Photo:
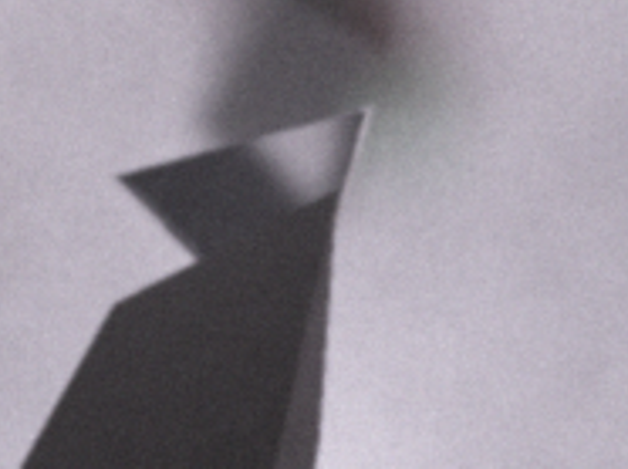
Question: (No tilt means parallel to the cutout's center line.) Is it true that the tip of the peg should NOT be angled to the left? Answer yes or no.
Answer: no

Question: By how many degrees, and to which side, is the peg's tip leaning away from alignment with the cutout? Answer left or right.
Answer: 2 degrees, right

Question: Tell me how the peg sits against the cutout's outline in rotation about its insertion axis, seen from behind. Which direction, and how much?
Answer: Counterclockwise, 12 degrees

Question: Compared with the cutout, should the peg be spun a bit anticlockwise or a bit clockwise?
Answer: clockwise

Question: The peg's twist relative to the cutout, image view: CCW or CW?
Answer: CCW

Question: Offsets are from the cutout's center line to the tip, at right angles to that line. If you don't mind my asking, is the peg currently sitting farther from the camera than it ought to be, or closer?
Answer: closer

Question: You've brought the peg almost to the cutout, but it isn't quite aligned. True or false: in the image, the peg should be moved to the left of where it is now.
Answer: True

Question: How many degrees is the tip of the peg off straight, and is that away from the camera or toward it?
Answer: 2°, away from the camera

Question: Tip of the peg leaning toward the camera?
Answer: No

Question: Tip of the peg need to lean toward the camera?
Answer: Yes
